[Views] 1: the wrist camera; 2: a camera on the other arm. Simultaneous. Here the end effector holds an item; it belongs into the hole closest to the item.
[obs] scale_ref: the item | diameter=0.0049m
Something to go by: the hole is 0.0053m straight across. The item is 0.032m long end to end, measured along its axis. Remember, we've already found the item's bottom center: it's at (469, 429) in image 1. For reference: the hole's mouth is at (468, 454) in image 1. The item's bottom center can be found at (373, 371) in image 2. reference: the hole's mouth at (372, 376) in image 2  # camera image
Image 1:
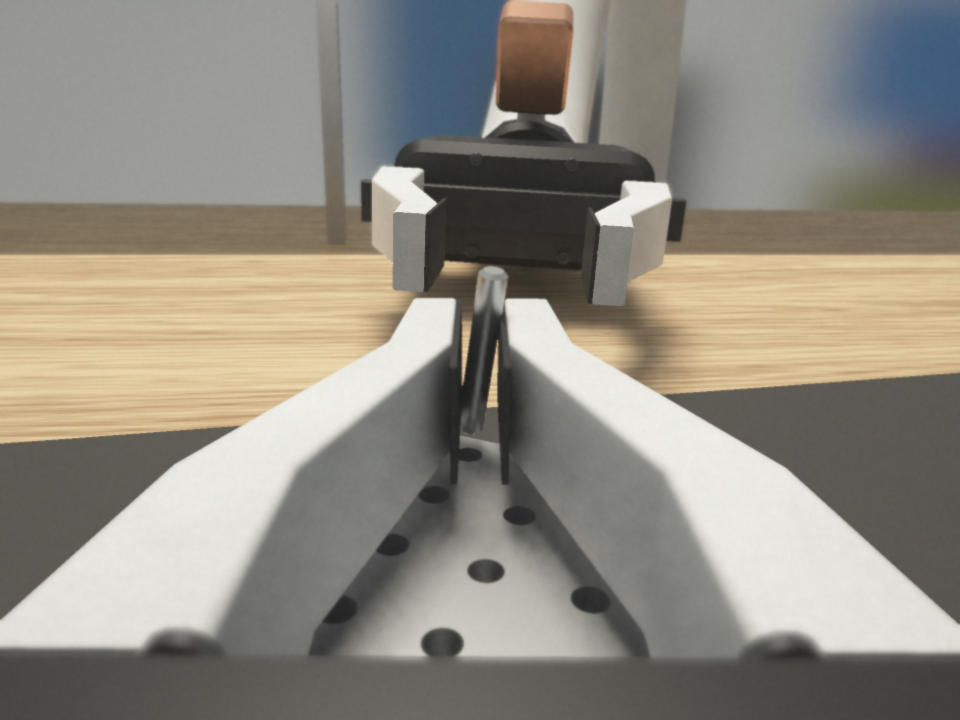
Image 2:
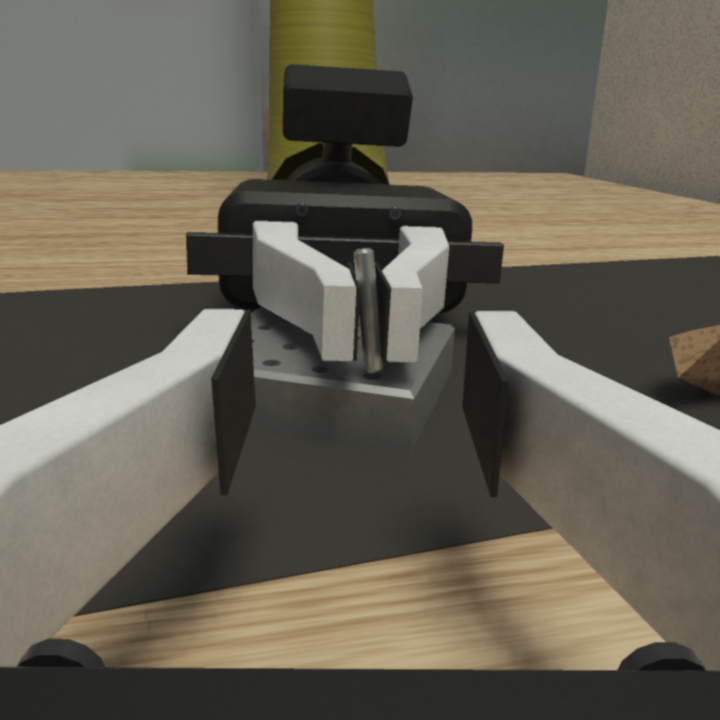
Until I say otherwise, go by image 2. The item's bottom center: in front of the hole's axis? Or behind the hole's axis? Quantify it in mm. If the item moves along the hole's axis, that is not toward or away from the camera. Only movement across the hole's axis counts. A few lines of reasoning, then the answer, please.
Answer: Image 2: bottom at (373, 371), hole at (372, 376)
Image 1: bottom at (469, 429), hole at (468, 454)
Let g be the gap along the axis, d the offset away from image 2's camera, and s the offset to the right in image 2
s ≈ 0.3 mm
In image 2 it looks 1.3 mm out along the axis: 0.93 g + 0.37 d = 1.3
In image 1 it looks 4.7 mm out along the axis: 0.87 g - 0.48 d + 0.06 s = 4.7
Solving: g = 3.1 mm, d = -4.2 mm
Final answer: 4.2 mm in front
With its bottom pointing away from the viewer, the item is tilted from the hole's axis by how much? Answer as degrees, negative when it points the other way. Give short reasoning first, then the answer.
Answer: If it were straight, the item would be seen about 69° from end-on
It's seen about 76° from end-on
Its upper end leans 76 - 69 = 7° away from the viewer, so its bottom points toward the viewer
Final answer: -7
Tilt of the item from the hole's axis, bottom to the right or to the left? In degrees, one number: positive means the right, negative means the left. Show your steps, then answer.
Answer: Bottom at (373, 371)
30 mm back along its center line: (364, 256)
If it were straight, that would be at (377, 258)
The difference has a component of 13.8 px to the left
At about 3.99 px/mm, that's 13.8 / 3.99 = 3.5 mm
Its upper end leans asin(3.5 / 30) = 7° that way, so its bottom points to the right
Final answer: 7
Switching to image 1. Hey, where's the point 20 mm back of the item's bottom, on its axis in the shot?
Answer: (484, 334)
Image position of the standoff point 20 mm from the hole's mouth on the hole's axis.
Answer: (471, 352)
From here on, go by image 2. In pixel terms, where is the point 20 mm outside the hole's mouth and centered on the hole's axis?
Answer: (374, 304)
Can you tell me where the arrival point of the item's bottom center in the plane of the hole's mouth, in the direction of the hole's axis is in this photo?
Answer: (373, 381)
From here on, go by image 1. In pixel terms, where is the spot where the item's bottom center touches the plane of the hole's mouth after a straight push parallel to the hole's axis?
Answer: (469, 443)
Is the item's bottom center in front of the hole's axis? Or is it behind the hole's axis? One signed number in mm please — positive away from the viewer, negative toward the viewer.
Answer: 4.1
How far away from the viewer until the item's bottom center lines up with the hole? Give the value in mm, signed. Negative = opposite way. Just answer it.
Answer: -4.1
